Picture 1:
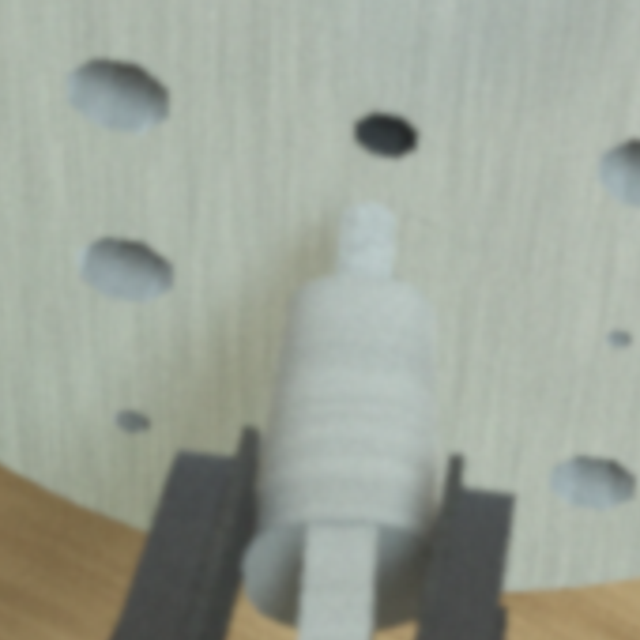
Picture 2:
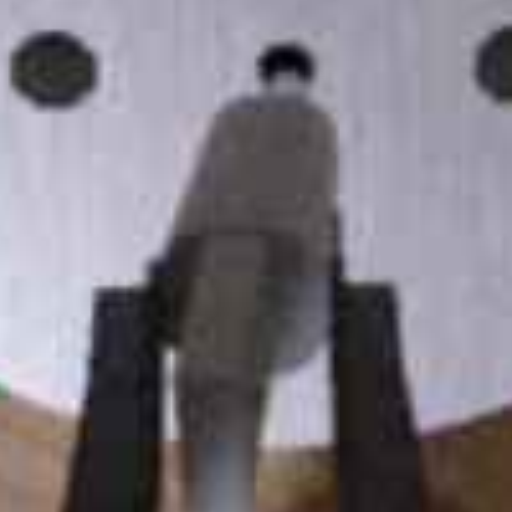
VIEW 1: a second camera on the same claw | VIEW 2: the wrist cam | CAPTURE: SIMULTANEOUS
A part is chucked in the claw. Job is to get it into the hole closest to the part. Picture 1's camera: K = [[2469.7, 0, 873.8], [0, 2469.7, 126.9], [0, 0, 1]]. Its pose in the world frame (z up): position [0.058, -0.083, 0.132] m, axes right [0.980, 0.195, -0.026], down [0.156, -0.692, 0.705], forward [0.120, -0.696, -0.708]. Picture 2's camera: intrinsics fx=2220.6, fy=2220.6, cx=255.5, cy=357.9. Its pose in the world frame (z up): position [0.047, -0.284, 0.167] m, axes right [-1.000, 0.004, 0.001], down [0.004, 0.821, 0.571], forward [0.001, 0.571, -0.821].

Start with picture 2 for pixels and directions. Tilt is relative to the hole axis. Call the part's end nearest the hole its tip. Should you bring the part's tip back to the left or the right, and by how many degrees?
The left, 7°
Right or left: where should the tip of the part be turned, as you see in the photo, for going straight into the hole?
left
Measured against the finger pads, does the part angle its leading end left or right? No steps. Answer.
right
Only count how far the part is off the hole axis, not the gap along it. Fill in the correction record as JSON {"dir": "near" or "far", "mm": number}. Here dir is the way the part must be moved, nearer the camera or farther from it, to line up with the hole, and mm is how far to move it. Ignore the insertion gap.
{"dir": "far", "mm": 1.3}
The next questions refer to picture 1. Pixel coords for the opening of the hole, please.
[386, 135]
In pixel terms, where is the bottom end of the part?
[368, 219]
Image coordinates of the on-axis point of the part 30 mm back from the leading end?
[340, 606]
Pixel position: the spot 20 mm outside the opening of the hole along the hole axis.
[332, 364]
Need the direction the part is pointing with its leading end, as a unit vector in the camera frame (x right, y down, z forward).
[-0.09, -0.72, 0.69]
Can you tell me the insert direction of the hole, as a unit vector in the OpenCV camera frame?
[0.03, -0.71, 0.71]
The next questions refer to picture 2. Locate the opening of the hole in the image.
[285, 68]
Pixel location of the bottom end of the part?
[287, 94]
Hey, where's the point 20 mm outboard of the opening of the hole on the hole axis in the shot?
[289, 202]
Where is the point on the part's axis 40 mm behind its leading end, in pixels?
[217, 415]
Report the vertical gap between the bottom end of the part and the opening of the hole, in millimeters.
6.6 mm
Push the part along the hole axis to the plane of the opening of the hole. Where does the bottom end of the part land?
[286, 53]
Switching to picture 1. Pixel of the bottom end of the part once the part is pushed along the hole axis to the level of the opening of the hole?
[384, 148]
